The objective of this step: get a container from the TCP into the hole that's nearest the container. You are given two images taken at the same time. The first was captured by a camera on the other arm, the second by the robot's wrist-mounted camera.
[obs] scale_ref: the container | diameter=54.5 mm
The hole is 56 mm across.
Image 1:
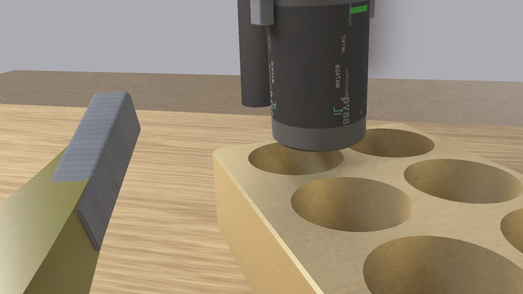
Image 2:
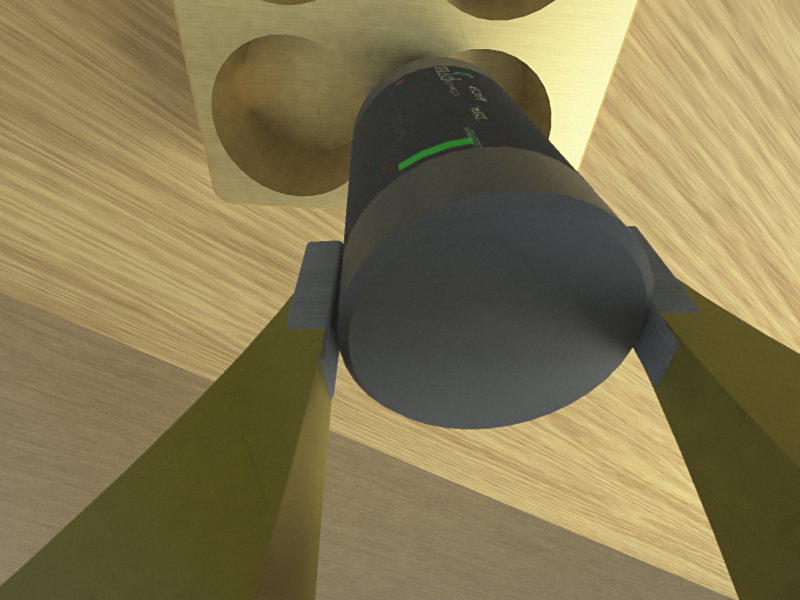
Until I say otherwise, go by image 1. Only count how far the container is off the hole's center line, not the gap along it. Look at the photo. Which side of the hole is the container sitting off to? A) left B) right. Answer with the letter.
B

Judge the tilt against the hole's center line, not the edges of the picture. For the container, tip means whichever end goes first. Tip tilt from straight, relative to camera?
3° away from the camera.

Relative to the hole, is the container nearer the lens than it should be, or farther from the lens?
Farther

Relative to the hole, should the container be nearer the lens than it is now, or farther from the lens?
Nearer

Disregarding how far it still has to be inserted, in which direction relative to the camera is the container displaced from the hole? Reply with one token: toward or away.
away
